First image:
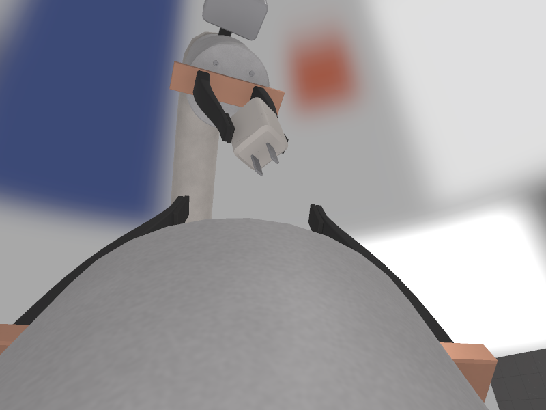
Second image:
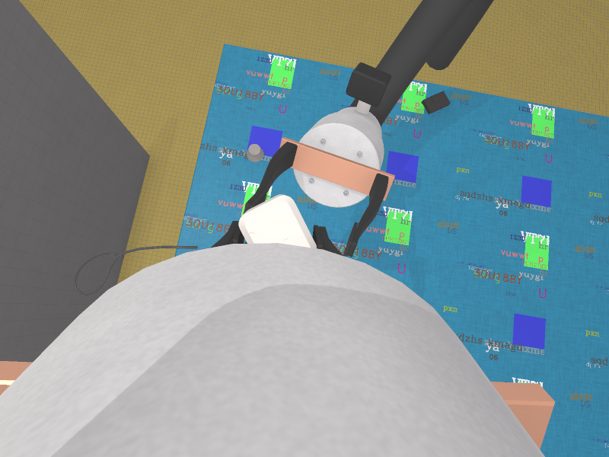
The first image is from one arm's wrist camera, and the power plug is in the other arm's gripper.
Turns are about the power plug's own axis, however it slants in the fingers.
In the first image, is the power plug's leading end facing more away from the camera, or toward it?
toward
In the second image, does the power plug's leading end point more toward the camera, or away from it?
away
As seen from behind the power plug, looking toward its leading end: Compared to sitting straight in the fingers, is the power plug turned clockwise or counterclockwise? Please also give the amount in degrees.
31° counterclockwise
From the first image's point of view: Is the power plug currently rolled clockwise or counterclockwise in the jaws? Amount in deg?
31° clockwise
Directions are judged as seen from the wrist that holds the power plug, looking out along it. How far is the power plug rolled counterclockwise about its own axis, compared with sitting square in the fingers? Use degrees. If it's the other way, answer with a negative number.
31
